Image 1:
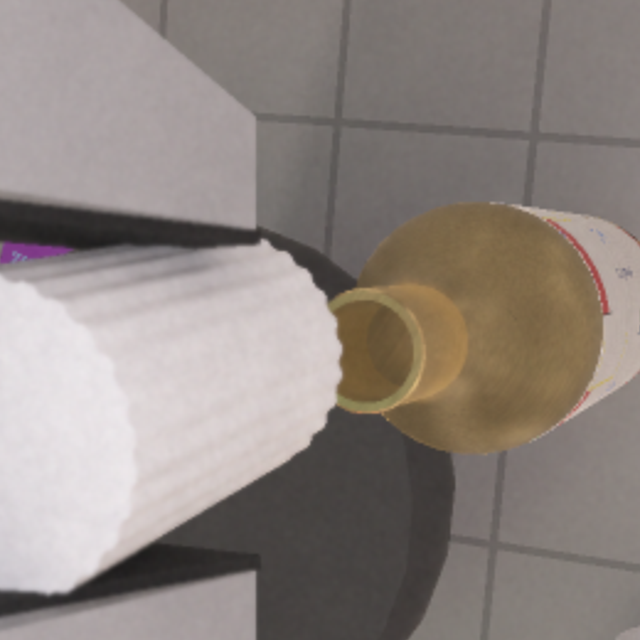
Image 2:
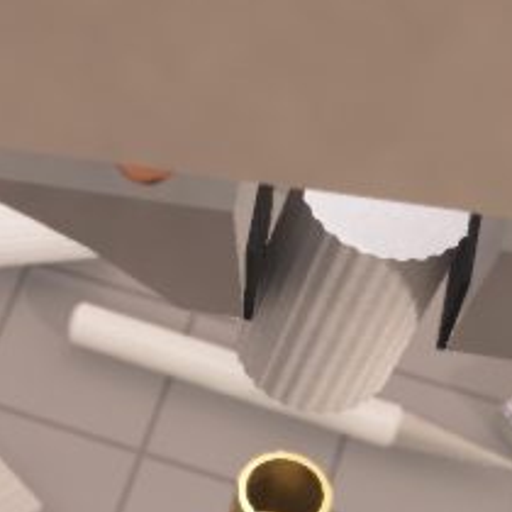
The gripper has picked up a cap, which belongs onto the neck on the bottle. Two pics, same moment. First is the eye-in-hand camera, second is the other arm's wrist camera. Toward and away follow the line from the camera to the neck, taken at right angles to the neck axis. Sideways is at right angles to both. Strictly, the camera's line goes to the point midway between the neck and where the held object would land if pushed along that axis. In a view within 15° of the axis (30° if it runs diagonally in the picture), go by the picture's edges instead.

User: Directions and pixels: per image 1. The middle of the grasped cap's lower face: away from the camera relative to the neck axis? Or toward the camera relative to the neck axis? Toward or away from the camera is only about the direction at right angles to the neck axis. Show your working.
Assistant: Image 1: leading end at x=227, y=353, neck at x=364, y=351
Image 2: leading end at x=312, y=346, neck at x=284, y=492
Let g be the gap along the axis, d the offset away from image 1's camera, and s the offset downward in image 1
s ≈ -1.8 mm
In image 1 it looks 9.3 mm out along the axis: 0.34 g + 0.94 d + 0.02 s = 9.3
In image 2 it looks 15.8 mm out along the axis: 0.51 g - 0.83 d + 0.25 s = 15.8
Solving: g = 30.2 mm, d = -1.0 mm
Answer: toward

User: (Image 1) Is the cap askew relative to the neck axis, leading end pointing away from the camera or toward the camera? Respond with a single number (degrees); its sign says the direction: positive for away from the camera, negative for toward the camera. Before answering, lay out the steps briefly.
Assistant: Leading end at x=227, y=353
20 mm back along its center line: x=72, y=409
If it were straight, that would be at x=70, y=380
The difference has a component of 4.4 px away from the camera
At about 15.75 px/mm, that's 4.4 / 15.75 = 0.3 mm
Its rear end leans asin(0.3 / 20) = 1° that way, so its leading end points toward the camera
Answer: -1

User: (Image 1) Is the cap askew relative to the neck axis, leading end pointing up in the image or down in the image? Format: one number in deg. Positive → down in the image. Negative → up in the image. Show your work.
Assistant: Leading end at x=227, y=353
20 mm back along its center line: x=72, y=409
If it were straight, that would be at x=70, y=380
The difference has a component of 29.4 px down in the image
At about 18.1 px/mm, that's 29.4 / 18.1 = 1.6 mm
Its rear end leans asin(1.6 / 20) = 5° that way, so its leading end points up in the image
Answer: -5

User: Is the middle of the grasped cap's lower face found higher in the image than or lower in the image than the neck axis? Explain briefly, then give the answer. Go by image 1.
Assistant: Leading end at x=227, y=353, neck at x=364, y=351
Gap along the axis ≈ 30.3 mm
Pushed straight on, it lands at x=371, y=329
Its miss has a component of 20.2 px up in the image
Scale that way ≈ 10.99 px/mm
Offset = 20.2 / 10.99 = 1.8 mm
Answer: higher
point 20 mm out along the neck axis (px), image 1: x=277, y=370
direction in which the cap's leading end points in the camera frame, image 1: [0.30, -0.18, 0.94]
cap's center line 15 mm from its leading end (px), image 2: x=351, y=266
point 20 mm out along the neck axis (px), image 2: x=313, y=406
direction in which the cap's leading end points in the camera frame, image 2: [-0.05, 0.47, 0.88]
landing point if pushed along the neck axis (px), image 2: x=269, y=483
